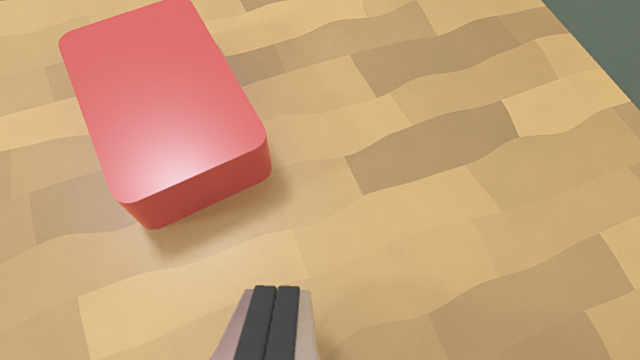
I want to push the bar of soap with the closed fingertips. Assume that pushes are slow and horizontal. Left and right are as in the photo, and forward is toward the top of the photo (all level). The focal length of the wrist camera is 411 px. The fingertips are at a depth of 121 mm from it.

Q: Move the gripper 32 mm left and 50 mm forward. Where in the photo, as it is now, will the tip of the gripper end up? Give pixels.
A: (191, 173)

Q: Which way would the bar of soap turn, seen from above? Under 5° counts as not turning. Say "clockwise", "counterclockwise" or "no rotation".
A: no rotation
